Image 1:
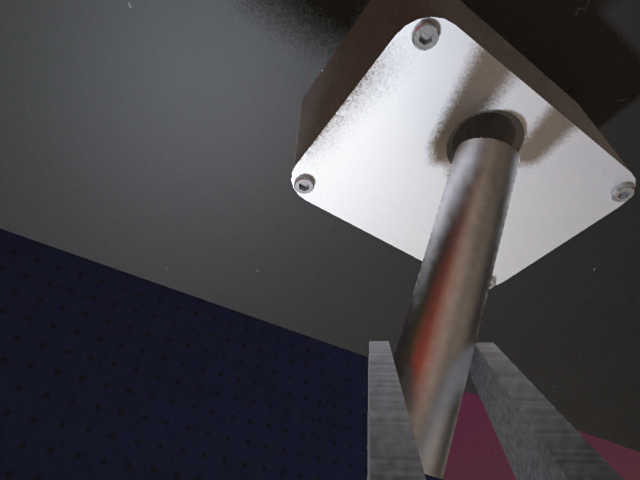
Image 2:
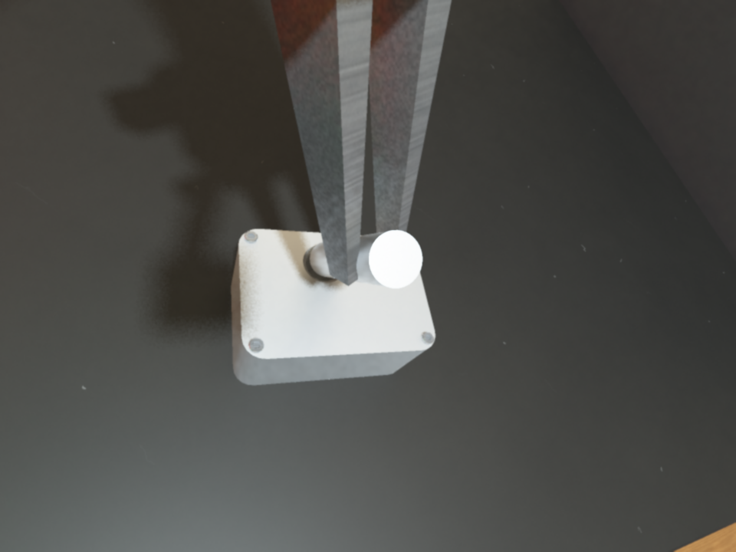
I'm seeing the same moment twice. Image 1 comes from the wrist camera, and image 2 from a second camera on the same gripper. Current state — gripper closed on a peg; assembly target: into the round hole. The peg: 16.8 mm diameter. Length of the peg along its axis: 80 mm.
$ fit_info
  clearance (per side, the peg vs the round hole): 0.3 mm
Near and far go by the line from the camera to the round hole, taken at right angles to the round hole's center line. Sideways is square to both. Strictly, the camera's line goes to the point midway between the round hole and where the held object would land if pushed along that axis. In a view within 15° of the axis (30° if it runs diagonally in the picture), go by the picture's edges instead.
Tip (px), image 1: [486, 157]
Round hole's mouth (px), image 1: [484, 143]
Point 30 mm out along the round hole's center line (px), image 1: [514, 215]
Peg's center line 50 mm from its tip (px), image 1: [439, 332]
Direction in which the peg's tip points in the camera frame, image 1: [0.34, -0.89, 0.31]
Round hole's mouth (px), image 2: [324, 263]
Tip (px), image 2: [327, 258]
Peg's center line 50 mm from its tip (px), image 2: [362, 259]
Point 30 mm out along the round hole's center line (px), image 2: [342, 228]
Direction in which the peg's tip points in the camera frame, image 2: [-0.35, -0.04, 0.94]
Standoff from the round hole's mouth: 5.6 mm
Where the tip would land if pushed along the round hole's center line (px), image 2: [324, 264]
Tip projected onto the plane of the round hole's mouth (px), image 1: [482, 145]

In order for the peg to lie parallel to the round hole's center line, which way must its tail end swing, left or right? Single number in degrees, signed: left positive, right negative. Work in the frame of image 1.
-29

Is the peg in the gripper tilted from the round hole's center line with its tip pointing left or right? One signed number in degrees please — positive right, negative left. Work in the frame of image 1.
29

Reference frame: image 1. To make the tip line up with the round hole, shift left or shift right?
Right

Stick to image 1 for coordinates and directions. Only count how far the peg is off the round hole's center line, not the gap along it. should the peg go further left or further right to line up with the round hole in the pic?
further right

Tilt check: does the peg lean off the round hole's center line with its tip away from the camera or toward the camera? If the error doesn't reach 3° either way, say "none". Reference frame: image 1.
Toward

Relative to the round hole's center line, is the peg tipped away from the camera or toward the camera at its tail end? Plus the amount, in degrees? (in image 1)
Away, 11°
